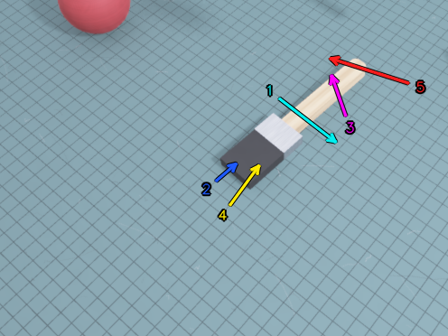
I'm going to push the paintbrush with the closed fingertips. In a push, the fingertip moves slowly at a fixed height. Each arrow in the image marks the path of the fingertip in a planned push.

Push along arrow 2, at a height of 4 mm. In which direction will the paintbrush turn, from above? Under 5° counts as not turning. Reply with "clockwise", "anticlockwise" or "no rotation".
no rotation
